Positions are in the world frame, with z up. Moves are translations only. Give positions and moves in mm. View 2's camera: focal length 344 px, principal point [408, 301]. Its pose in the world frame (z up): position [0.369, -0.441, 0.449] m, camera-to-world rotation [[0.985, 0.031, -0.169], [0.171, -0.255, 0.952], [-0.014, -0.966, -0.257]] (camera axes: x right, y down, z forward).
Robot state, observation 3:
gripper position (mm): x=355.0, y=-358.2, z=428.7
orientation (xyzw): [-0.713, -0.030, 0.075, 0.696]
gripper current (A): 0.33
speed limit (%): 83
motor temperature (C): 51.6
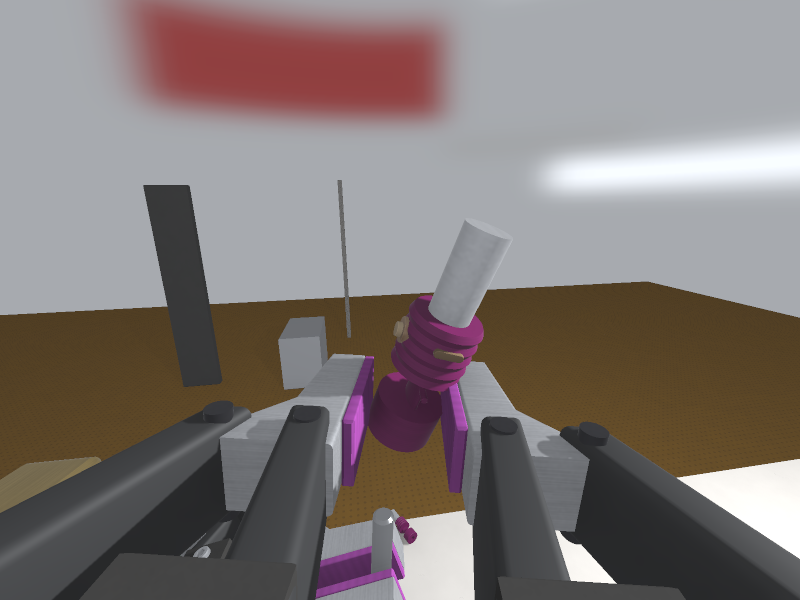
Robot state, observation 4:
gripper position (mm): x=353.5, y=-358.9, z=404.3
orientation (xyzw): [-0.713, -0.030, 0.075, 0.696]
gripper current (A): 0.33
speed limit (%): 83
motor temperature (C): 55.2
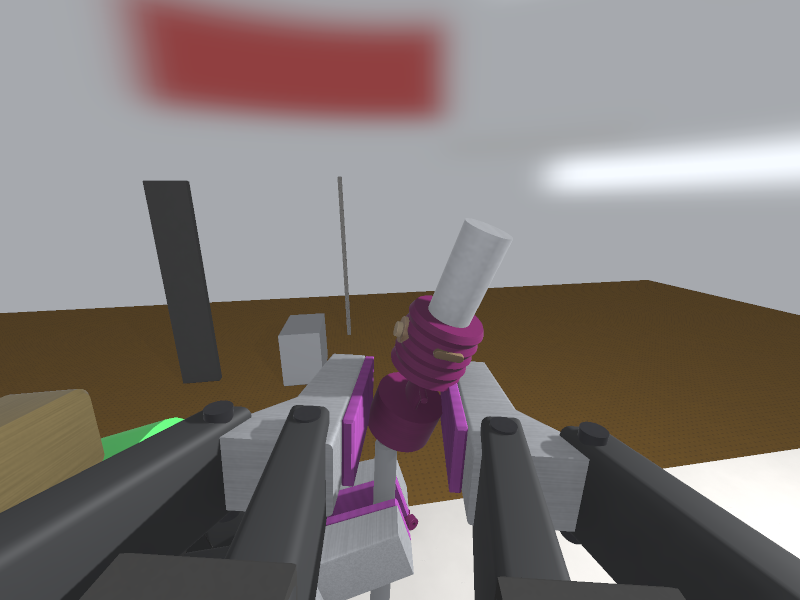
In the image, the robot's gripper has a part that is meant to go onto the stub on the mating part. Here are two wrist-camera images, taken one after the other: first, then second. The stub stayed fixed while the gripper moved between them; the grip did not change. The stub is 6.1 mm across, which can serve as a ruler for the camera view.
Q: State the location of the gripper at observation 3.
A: x=355.0, y=-358.2, z=428.7
